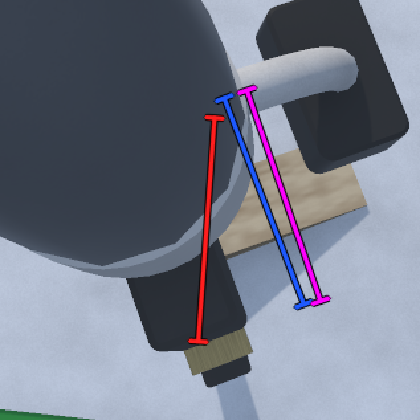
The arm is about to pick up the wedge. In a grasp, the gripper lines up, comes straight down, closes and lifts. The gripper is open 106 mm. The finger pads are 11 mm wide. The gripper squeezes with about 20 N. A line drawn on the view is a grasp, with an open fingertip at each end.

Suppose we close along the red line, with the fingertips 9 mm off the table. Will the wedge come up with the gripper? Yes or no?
No
